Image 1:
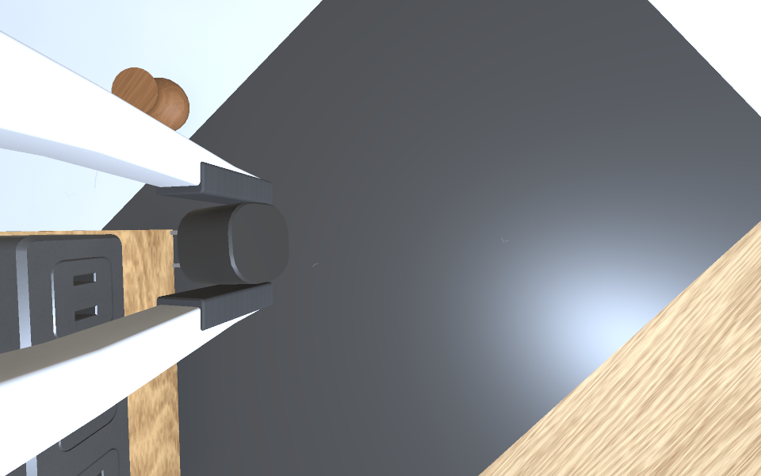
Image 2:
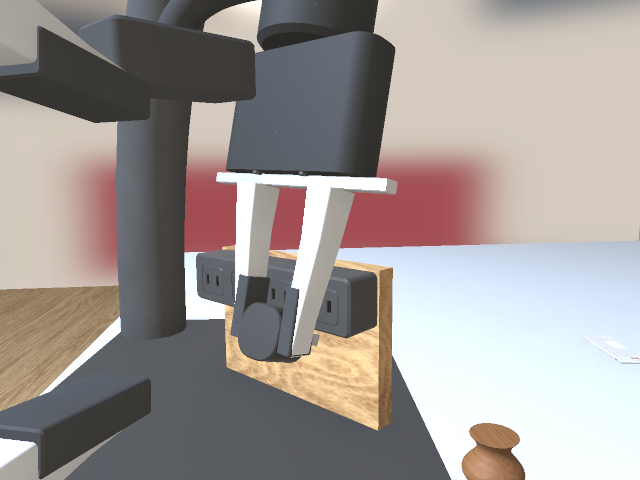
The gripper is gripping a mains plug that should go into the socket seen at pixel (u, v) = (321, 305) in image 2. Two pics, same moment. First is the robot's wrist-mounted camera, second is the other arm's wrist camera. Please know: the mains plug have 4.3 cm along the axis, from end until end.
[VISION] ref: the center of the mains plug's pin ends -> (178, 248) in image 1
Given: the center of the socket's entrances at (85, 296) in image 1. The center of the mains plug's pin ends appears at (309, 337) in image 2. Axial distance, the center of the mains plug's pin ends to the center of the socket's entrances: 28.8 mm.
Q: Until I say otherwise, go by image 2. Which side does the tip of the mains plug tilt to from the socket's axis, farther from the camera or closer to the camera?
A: farther
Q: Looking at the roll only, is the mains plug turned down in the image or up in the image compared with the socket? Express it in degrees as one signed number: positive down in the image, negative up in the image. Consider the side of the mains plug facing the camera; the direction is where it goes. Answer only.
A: 2
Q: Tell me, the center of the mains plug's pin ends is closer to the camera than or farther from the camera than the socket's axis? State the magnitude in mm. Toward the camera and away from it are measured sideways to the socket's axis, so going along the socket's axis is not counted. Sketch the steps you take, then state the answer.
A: Image 2: tip at (309, 337), socket at (321, 305)
Image 1: tip at (178, 248), socket at (85, 296)
Let g be the gap along the axis, d the offset away from image 2's camera, and s the offset downward in image 2
s ≈ 15.8 mm
In image 2 it looks 11.8 mm out along the axis: 0.7 g + 0.71 d - 0.03 s = 11.8
In image 1 it looks -18.4 mm across the axis (down is positive): 0.8 d - 0.6 s = -18.4
Solving: g = 28.8 mm, d = -11.1 mm
Final answer: 11.1 mm closer
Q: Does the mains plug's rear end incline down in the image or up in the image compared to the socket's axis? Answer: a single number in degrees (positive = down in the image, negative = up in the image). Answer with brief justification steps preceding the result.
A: Tip at (309, 337)
30 mm back along its center line: (275, 333)
If it were straight, that would be at (270, 351)
The difference has a component of 16.1 px up in the image
At about 1.93 px/mm, that's 16.1 / 1.93 = 8.3 mm
Its rear end leans asin(8.3 / 30) = 16° that way, so its tip points down in the image
Final answer: -16
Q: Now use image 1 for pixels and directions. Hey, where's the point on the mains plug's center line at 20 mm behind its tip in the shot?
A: (215, 246)
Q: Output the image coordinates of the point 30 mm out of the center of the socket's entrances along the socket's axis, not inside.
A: (164, 296)
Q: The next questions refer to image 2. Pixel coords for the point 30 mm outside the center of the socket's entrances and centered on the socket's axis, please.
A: (287, 315)
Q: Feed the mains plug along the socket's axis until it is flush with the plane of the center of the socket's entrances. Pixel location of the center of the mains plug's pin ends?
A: (341, 325)
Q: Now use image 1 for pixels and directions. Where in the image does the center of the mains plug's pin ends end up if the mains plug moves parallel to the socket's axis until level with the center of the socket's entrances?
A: (108, 249)
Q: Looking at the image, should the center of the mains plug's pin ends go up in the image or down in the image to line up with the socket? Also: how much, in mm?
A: 17.9 mm down
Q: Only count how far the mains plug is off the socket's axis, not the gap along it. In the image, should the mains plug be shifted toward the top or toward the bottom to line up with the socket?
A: Toward the bottom
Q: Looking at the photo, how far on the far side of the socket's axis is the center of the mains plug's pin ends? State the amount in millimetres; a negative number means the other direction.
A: 7.4
